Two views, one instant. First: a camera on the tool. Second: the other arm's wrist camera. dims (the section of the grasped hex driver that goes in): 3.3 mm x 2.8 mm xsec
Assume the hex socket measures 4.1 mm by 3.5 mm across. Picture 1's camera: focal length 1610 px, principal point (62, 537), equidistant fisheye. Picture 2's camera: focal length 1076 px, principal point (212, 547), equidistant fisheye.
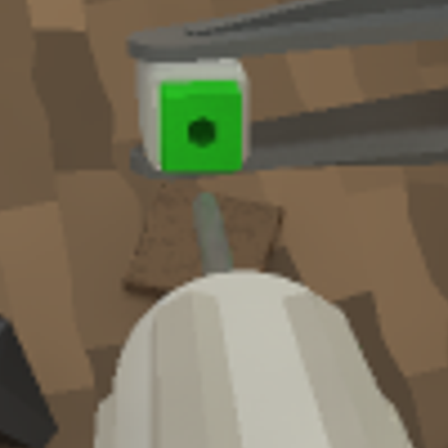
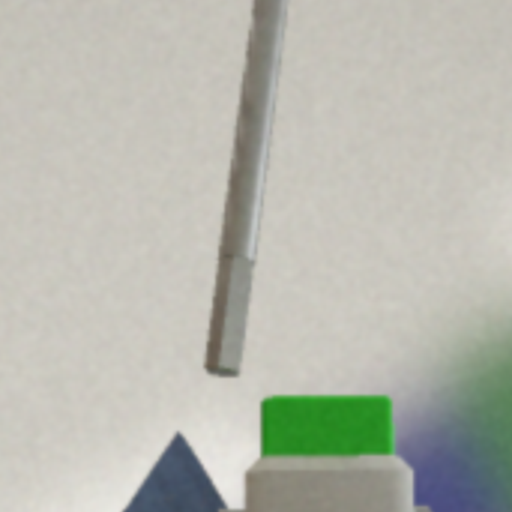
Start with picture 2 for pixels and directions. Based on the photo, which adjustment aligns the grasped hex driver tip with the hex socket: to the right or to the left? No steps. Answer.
right
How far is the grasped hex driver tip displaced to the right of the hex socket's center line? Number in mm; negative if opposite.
-8.4
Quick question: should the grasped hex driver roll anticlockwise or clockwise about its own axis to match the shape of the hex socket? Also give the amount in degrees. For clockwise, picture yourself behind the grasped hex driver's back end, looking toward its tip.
Can't tell exactly from this view: probably between 45° clockwise and 9° clockwise. A closer look or another angle would help.
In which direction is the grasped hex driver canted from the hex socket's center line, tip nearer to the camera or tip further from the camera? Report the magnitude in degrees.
4° nearer
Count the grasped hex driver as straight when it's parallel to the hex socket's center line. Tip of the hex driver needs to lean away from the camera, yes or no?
Yes
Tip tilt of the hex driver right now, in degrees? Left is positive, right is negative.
+8°
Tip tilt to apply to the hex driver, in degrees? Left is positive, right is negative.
-8°
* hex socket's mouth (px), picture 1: (202, 132)
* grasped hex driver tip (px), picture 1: (205, 204)
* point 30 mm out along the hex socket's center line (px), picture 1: (231, 212)
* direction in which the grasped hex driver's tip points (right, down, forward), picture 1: [0.05, -0.39, 0.92]
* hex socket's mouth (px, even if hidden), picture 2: (323, 403)
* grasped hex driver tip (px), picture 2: (221, 373)
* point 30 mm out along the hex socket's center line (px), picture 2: (311, 73)
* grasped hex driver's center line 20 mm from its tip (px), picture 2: (250, 156)
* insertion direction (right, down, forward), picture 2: [0.02, 1.00, 0.00]
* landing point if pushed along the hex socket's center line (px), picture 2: (222, 404)
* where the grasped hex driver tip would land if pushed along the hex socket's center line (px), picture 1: (203, 197)
